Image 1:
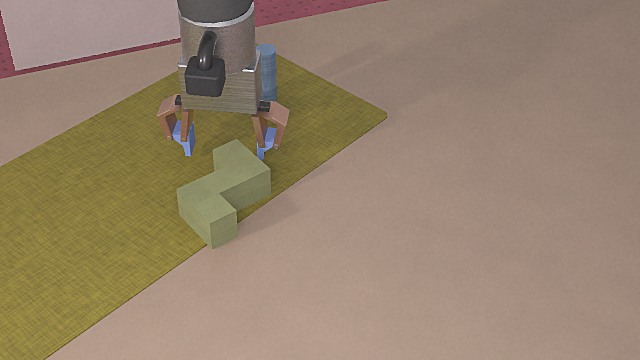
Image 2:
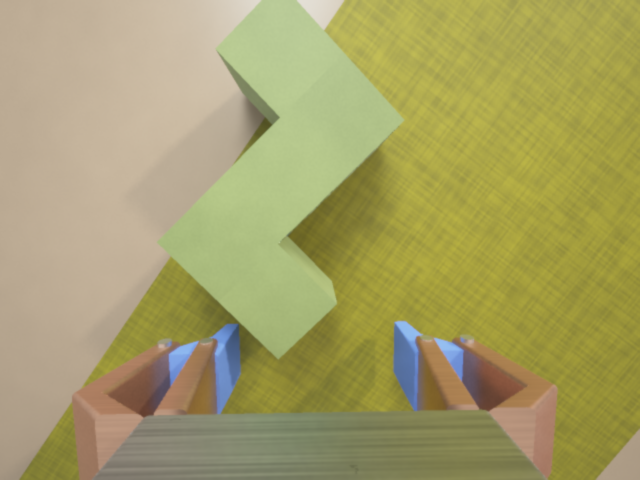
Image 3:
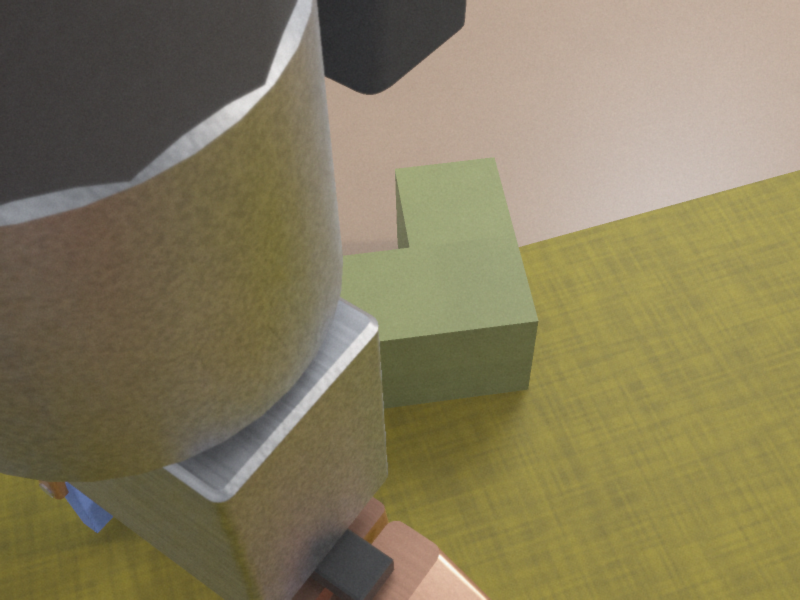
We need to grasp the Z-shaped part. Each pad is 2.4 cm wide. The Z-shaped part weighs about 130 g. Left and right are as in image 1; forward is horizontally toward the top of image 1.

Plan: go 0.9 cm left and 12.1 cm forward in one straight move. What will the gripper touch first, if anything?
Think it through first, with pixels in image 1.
Path of the gripper's tip: [226, 151] to [226, 85]
Height above the table: 0.8 cm to 0.8 cm
After 8.4 cm, a finger hits the plastic cylinder at [263, 83].
Answer: The plastic cylinder
